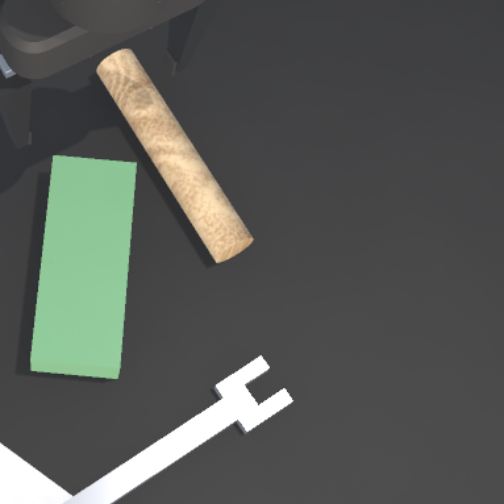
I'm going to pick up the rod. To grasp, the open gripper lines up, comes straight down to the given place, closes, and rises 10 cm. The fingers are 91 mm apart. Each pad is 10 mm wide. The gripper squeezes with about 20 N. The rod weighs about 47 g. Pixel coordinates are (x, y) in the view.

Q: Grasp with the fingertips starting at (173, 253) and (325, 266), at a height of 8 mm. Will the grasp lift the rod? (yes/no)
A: no
